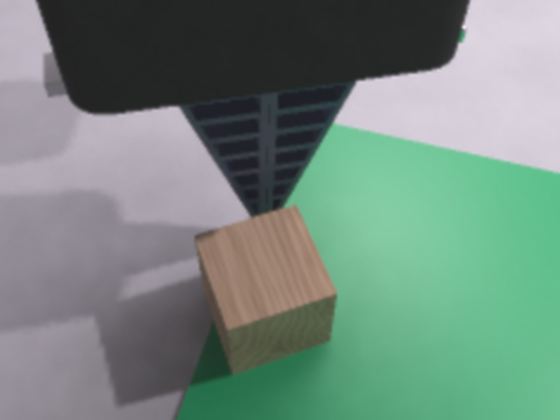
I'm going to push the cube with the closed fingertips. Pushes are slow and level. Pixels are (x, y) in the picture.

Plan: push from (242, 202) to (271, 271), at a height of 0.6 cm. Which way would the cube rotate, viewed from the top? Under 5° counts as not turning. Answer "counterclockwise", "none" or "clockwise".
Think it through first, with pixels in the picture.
In the picture, it goes mostly down.
The center of mass is at (264, 290). Projected to the push's height, it's at (265, 306).
The push's line passes right of the center of mass.
Pushing down, right of the center of mass, turns it clockwise.
Answer: clockwise
